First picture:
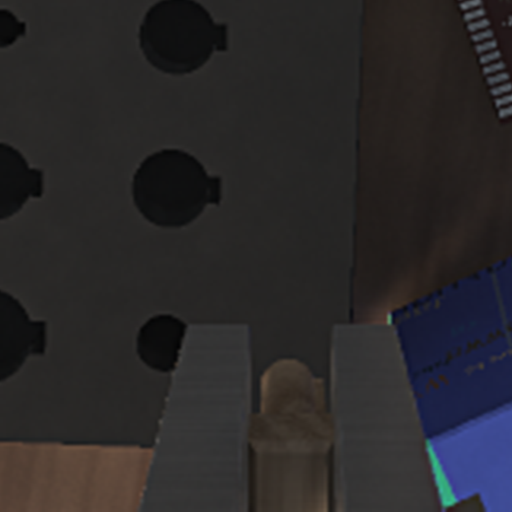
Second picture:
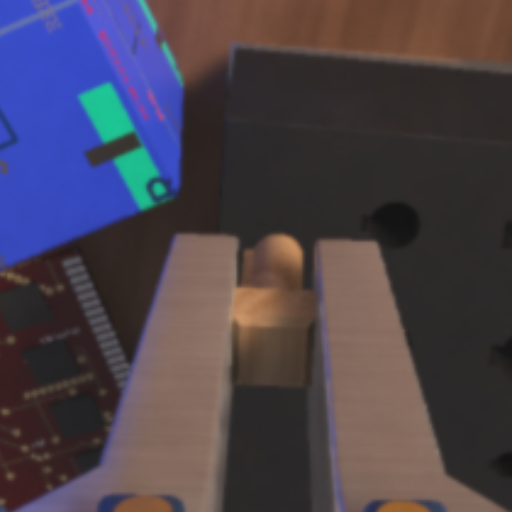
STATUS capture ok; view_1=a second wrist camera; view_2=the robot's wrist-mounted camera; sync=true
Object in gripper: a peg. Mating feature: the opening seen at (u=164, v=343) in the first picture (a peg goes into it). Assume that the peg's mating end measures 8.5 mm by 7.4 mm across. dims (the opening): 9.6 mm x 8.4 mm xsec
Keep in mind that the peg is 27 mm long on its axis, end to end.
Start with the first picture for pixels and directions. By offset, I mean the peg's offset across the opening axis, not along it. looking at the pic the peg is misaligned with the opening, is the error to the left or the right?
to the right

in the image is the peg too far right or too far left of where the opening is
too far right
